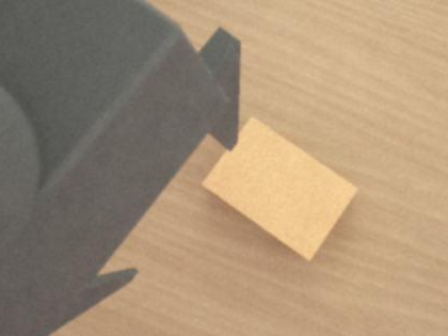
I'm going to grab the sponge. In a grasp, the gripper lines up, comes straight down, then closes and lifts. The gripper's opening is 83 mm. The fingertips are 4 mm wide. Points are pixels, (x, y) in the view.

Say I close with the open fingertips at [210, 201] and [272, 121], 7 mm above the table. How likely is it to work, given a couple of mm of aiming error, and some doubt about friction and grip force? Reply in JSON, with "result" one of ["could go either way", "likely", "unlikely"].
{"result": "likely"}
